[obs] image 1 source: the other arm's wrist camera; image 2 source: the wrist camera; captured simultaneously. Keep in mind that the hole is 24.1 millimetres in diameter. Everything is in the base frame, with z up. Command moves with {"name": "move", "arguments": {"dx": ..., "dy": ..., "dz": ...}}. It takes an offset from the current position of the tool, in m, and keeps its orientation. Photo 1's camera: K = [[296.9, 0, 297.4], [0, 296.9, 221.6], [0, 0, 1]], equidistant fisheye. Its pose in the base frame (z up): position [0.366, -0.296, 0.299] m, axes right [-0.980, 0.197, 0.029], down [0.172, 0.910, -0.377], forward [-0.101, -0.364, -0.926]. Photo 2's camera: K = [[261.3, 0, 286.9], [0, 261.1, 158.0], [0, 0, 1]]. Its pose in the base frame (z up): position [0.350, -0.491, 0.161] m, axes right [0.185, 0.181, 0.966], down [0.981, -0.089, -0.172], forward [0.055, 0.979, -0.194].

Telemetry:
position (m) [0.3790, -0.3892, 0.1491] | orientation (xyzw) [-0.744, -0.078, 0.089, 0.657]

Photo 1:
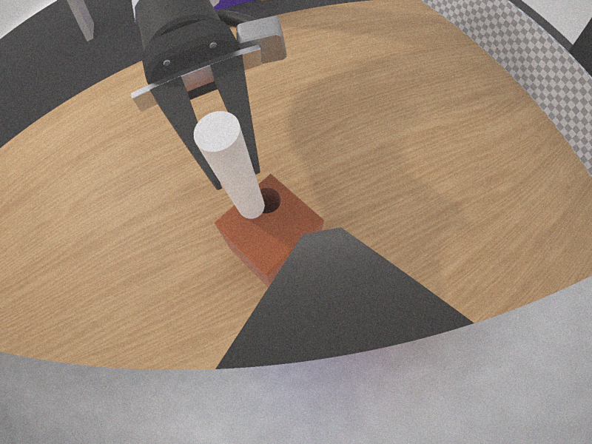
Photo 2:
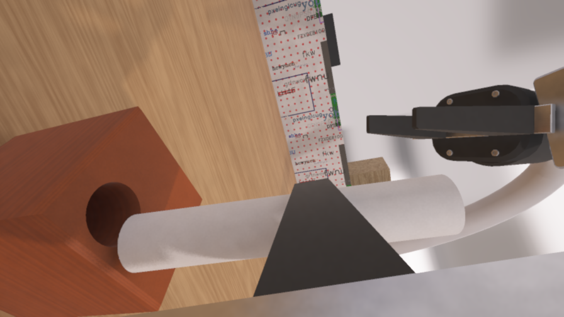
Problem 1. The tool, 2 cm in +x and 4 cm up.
{"name": "move", "arguments": {"dx": 0.0200, "dy": 0.0000, "dz": 0.0400}}
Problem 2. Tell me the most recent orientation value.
[-0.744, -0.078, 0.089, 0.657]
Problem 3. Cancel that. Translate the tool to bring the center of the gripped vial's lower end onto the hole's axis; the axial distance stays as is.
{"name": "move", "arguments": {"dx": -0.0132, "dy": -0.0038, "dz": 0.0000}}
